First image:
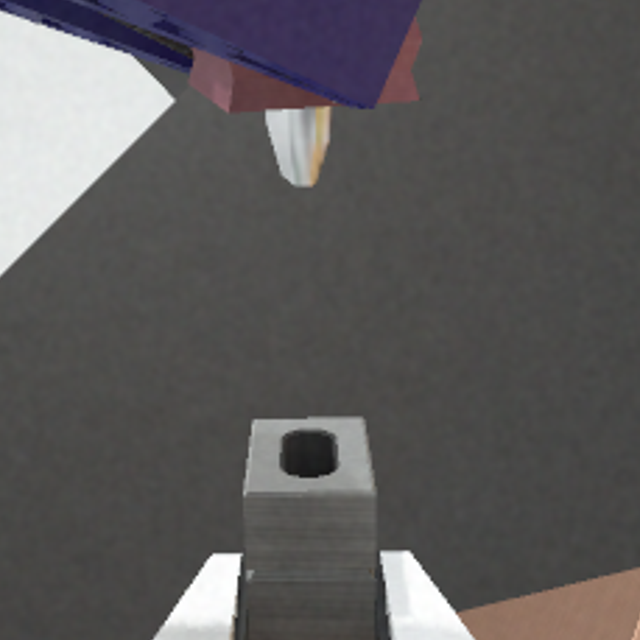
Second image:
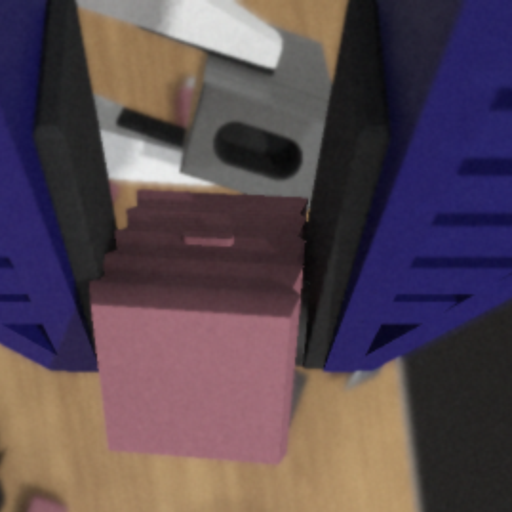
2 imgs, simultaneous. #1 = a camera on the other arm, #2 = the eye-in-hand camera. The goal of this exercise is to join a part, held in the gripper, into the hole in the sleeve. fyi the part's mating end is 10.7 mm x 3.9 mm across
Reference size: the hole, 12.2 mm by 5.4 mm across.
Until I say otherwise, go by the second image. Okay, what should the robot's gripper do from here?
Tilt the part's rear end 5° right, pivoting on its leading end. Roll it 17° clockwise, as seen from its rear end. Shift the part 3.5 mm right and 1.7 mm away from the camera. Then slide it straight in.
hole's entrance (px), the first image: (309, 451)
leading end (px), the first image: (298, 178)
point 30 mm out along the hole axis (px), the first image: (304, 162)
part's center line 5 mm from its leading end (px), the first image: (297, 122)
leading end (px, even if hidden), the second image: (228, 237)
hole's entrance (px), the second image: (258, 151)
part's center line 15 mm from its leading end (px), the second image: (211, 306)
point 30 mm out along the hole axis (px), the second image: (259, 256)
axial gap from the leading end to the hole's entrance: 29.0 mm
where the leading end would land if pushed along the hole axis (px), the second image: (232, 139)
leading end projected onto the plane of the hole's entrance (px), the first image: (303, 467)
